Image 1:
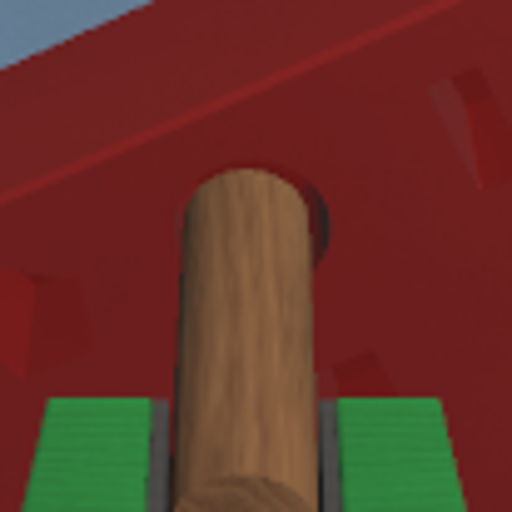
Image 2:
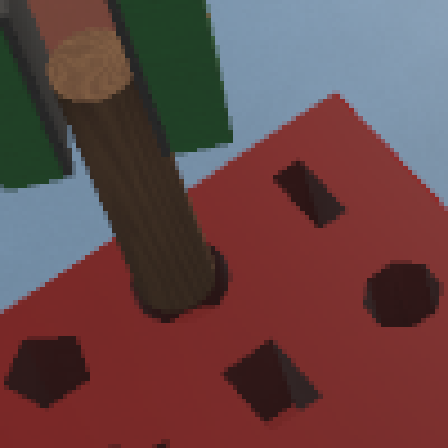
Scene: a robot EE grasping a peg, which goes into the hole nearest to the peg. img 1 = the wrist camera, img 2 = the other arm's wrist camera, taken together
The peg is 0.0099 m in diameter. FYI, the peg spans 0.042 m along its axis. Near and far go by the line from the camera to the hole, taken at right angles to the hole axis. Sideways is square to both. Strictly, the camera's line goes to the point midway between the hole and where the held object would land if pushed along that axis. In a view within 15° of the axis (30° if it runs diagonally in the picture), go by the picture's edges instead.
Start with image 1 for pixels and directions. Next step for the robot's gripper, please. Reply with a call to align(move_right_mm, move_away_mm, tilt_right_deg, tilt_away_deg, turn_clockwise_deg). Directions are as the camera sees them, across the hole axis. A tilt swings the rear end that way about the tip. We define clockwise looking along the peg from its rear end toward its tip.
align(0.5, 0.5, 0, 0, 0)
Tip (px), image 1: [246, 225]
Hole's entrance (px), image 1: [252, 229]
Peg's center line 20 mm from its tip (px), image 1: [244, 359]
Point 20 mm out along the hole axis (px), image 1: [252, 364]
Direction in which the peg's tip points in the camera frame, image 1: [0.01, -0.34, 0.94]
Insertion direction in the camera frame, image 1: [0.00, -0.34, 0.94]
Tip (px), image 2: [175, 277]
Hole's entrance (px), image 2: [180, 280]
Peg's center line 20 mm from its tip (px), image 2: [137, 181]
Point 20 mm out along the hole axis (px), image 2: [143, 185]
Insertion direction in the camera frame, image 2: [0.05, 0.43, 0.90]
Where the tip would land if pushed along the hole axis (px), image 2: [176, 278]
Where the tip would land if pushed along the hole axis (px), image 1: [246, 224]
